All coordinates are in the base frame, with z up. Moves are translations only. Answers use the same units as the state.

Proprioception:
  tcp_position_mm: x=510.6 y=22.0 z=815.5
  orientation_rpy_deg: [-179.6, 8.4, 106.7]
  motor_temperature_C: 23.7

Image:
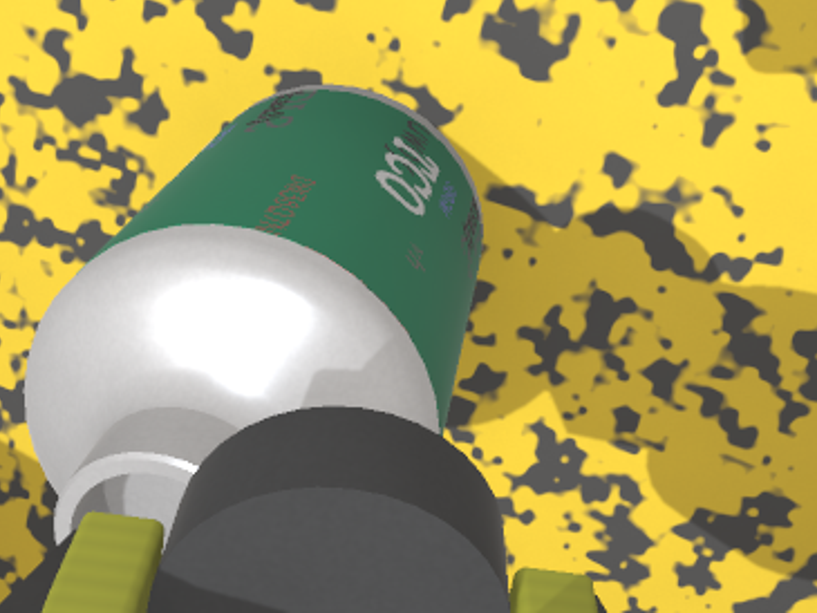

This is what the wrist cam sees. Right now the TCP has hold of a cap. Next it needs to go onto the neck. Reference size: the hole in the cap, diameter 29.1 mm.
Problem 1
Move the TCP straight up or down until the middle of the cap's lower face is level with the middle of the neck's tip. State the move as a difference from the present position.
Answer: x=0.0 y=0.0 z=-12.0
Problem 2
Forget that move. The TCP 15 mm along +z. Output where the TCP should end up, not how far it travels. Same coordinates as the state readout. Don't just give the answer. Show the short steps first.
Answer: Now at x=510.6 y=22.0 z=815.5
Move by x=0.0 y=0.0 z=15.0
x: 510.6 + 0.0 = 510.6
y: 22.0 + 0.0 = 22.0
z: 815.5 + 15.0 = 830.5
Answer: x=510.6 y=22.0 z=830.5
